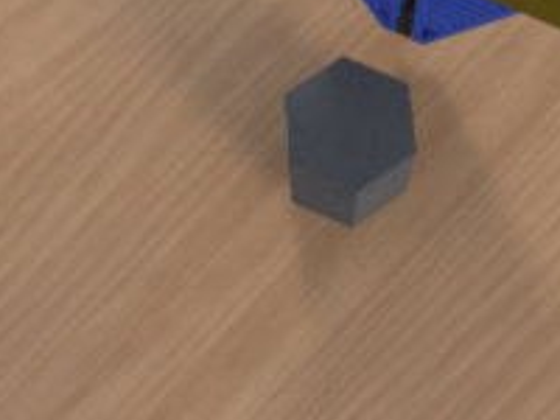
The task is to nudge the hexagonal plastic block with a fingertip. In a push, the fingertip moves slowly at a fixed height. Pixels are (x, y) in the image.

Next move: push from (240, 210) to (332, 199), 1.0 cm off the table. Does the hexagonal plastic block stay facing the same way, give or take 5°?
No
